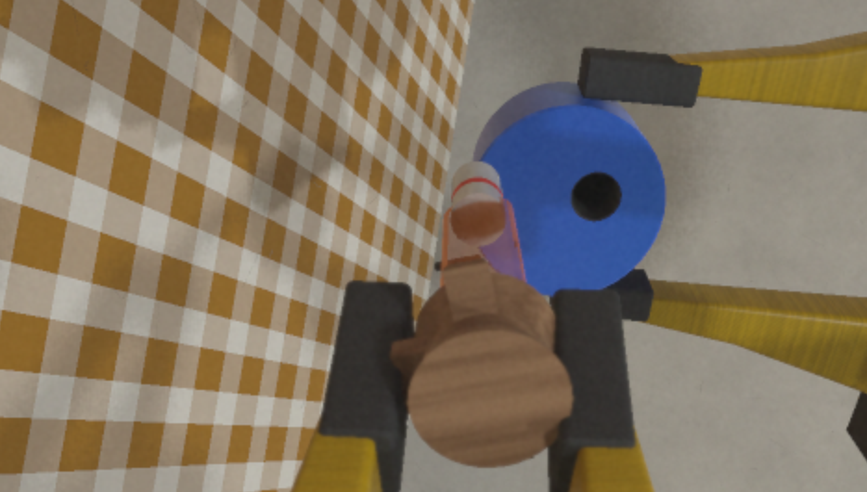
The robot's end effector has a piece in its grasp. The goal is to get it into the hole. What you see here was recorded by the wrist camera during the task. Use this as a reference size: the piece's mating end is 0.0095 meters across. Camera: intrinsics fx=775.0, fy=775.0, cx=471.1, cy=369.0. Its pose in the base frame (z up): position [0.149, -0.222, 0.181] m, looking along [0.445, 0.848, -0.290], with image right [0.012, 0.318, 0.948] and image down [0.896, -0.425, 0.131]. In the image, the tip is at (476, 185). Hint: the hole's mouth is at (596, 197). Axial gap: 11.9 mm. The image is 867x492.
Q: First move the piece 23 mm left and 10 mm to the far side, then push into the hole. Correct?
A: No. That move goes the wrong way. Tilt the piece's rear end 2 degrees left, pivoting on its tip. Move the piece 23 mm right and 10 mm to the far side. Then guide it straight in.
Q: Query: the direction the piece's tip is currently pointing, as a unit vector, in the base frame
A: [-0.08, 0.94, -0.33]
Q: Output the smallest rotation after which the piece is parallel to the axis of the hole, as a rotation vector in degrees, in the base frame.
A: [2, 0, -1]
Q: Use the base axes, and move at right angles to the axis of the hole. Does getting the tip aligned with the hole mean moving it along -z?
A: no
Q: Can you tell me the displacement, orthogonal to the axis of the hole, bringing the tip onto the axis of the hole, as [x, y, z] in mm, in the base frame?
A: [6.2, 7.5, 23.4]
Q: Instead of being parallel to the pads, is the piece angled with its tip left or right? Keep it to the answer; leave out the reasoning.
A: left
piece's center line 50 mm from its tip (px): (483, 299)
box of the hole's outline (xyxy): [572, 173, 619, 219]
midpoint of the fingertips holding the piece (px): (481, 320)
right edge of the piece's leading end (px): (499, 180)
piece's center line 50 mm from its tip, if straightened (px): (467, 293)
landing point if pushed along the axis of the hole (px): (477, 167)
